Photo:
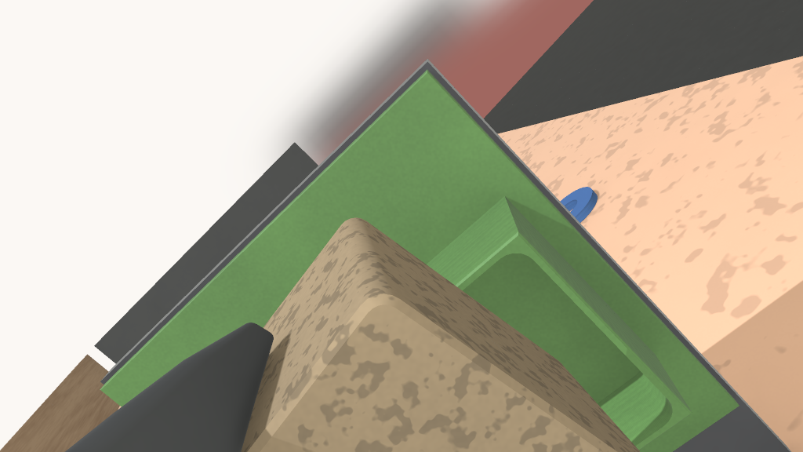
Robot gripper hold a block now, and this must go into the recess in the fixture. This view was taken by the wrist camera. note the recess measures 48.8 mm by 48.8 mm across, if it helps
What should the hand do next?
Swing the block's back end 10.5° to the left and 5.8° away from the viewer, pivoting on its leading end. Turn it 7.7° clockwise, as seen from its back end. Shift the block 22.3 mm to the right and 16.1 mm away from the viewer. Then guide it straight in.
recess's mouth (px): (505, 407)
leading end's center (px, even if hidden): (379, 402)
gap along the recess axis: 20.8 mm
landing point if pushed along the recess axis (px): (386, 339)
